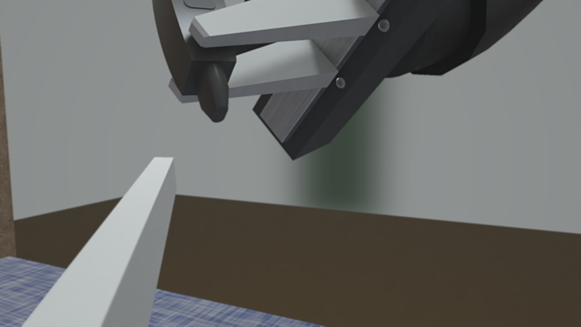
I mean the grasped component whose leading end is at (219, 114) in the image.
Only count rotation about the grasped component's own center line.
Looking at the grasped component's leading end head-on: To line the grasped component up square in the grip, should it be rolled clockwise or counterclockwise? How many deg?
clockwise, 6 degrees
